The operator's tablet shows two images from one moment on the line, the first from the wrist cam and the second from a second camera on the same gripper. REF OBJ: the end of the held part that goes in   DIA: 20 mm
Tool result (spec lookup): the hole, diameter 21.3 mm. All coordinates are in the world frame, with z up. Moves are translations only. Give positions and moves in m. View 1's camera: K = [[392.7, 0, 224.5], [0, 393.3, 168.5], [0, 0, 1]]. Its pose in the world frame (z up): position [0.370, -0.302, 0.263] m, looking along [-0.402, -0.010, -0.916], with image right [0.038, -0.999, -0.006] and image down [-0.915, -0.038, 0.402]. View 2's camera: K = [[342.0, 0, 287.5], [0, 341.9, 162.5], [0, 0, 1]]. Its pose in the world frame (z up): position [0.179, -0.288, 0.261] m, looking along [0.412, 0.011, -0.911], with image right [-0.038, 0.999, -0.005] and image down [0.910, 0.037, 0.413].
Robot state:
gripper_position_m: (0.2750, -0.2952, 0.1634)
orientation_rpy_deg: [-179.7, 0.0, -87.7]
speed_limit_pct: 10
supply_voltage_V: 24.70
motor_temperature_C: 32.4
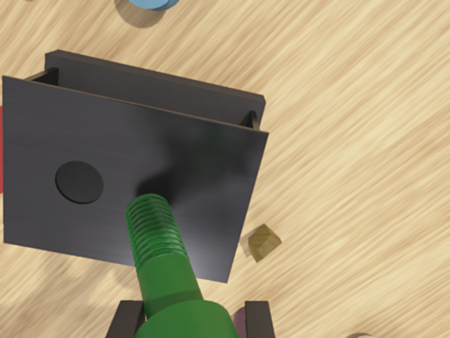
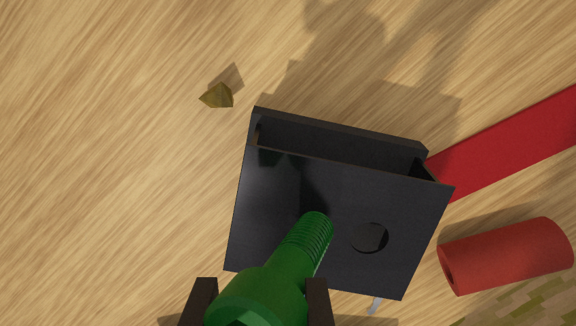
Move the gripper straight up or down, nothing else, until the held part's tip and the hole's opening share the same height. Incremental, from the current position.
(0.0000, 0.0000, -0.0055)
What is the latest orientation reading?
[-179.7, 0.0, -87.7]
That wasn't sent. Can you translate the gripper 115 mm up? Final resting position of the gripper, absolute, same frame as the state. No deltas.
(0.2750, -0.2952, 0.2784)
